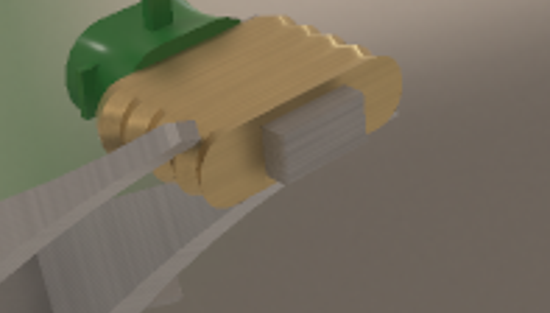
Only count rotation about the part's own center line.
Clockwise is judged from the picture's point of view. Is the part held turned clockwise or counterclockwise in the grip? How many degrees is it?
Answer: 17° counterclockwise

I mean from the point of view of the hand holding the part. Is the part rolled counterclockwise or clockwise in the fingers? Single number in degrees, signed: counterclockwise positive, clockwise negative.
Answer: -17

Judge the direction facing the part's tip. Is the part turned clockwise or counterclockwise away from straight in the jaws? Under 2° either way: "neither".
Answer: counterclockwise

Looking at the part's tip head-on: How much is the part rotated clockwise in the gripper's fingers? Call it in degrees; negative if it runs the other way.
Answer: -17
